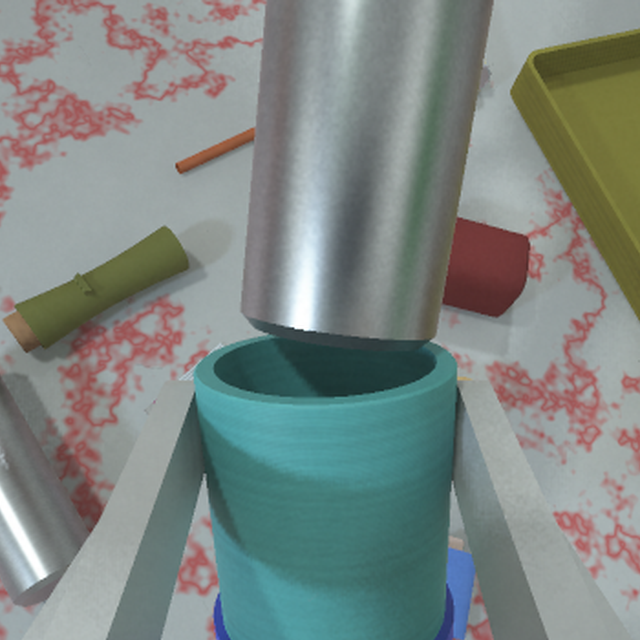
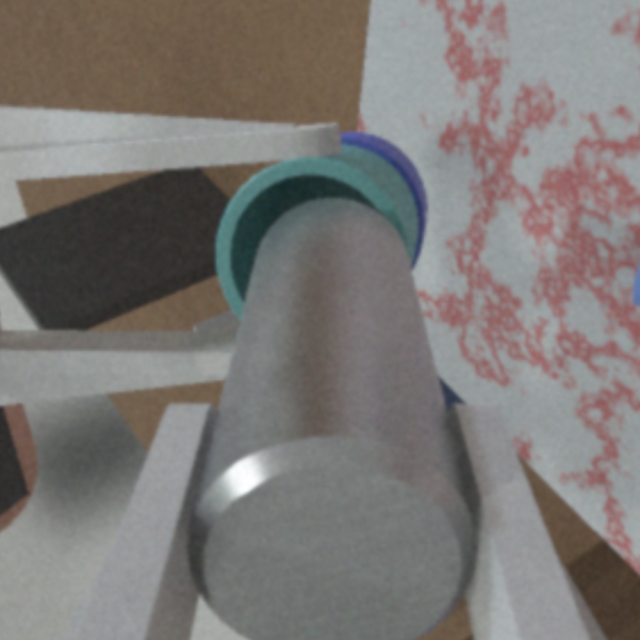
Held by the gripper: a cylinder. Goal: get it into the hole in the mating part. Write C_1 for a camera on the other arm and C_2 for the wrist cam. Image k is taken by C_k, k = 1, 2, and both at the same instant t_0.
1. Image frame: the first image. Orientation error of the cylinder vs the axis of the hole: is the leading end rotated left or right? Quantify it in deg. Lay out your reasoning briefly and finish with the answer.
Leading end at (336, 334)
30 mm back along its center line: (365, 107)
If it were straight, that would be at (330, 101)
The difference has a component of 36.2 px right
At about 7.77 px/mm, that's 36.2 / 7.77 = 4.7 mm
Its rear end leans asin(4.7 / 30) = 9° that way, so its leading end points left
Final answer: Left, 9°
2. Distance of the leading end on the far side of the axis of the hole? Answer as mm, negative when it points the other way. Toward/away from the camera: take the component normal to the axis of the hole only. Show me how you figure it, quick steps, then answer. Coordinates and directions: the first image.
The first image: leading end at (336, 334), hole at (324, 359)
The second image: leading end at (332, 274), hole at (311, 263)
Let g be the gap along the axis, d the offset away from the first image's camera, and s the offset to the right in the first image
s ≈ 1.8 mm
In the first image it looks 3.6 mm out along the axis: 0.96 g + 0.28 d = 3.6
In the second image it looks -1.0 mm out along the axis: 0.24 g - 0.69 d + 0.68 s = -1.0
Solving: g = 2.6 mm, d = 4.1 mm
Final answer: 4.1
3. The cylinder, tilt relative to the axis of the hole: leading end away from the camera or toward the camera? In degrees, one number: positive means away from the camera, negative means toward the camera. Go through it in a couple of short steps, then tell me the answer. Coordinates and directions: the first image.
If it were straight, the cylinder would be seen about 76° from end-on
It's seen about 83° from end-on
Its rear end leans 83 - 76 = 7° away from the camera, so its leading end points toward the camera
Final answer: -7
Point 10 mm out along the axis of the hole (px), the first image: (322, 288)
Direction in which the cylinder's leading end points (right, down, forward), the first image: [-0.12, 0.95, 0.28]
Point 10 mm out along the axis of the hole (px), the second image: (302, 273)
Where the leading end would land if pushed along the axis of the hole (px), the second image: (334, 271)
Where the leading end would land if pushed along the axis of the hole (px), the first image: (337, 351)
